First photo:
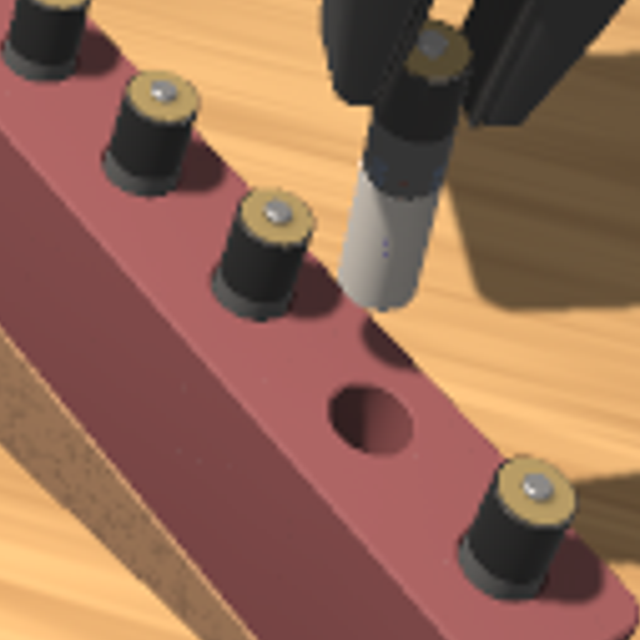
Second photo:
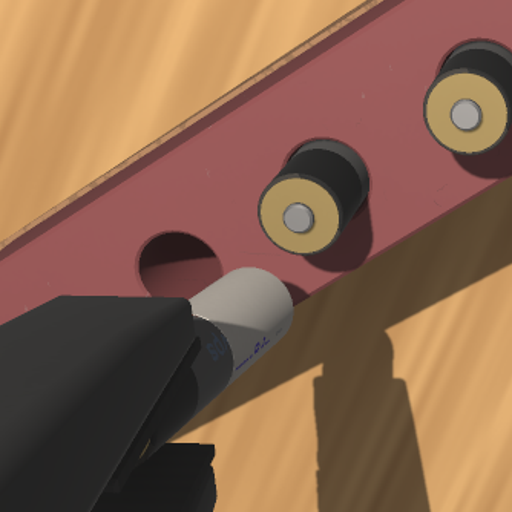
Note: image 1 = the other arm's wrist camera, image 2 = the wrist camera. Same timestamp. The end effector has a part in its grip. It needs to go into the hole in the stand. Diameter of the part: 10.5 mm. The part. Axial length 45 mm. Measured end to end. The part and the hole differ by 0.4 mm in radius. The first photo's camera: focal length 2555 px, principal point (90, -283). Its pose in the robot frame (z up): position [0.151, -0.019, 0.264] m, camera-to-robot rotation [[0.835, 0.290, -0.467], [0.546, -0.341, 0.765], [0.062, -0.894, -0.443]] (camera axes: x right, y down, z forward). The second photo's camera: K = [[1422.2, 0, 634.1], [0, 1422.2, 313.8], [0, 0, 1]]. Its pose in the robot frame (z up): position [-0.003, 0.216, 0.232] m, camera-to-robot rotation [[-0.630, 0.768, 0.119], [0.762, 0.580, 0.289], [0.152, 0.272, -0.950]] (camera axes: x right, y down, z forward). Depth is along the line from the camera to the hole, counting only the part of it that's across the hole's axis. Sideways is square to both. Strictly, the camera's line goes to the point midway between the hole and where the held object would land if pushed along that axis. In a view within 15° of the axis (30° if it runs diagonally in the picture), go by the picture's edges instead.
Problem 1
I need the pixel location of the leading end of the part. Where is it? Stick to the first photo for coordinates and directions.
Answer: (377, 280)
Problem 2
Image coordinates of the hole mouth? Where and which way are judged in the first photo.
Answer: (372, 417)
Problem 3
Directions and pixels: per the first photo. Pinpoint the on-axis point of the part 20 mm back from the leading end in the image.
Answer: (400, 179)
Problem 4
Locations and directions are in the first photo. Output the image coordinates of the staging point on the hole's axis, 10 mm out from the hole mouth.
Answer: (392, 367)
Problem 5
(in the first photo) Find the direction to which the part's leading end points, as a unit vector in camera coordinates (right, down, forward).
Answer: [-0.07, 0.77, 0.63]
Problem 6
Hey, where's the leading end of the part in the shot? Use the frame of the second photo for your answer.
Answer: (253, 306)
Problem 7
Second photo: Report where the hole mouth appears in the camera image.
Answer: (179, 272)
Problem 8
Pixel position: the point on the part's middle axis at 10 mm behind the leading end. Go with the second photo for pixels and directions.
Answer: (225, 328)
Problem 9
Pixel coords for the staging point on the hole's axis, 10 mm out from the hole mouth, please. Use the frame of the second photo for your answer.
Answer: (153, 300)
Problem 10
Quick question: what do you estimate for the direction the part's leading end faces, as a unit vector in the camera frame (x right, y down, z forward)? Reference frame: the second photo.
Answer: [0.07, -0.26, 0.96]
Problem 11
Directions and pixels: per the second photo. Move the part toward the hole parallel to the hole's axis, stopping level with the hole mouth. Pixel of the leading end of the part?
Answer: (276, 275)
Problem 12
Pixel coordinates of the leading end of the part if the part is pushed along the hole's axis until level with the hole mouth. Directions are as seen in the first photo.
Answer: (355, 337)
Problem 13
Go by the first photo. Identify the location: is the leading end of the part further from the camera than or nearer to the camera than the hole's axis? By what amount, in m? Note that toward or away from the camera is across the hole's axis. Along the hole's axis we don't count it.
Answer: 0.0118 m further
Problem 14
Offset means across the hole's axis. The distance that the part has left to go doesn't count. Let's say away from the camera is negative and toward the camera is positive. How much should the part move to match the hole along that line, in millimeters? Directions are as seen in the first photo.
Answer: +11.8 mm
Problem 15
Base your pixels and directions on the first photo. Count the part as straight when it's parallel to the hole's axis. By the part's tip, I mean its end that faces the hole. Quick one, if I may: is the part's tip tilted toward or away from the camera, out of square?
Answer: Away
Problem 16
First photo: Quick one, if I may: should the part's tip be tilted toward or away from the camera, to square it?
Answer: Toward
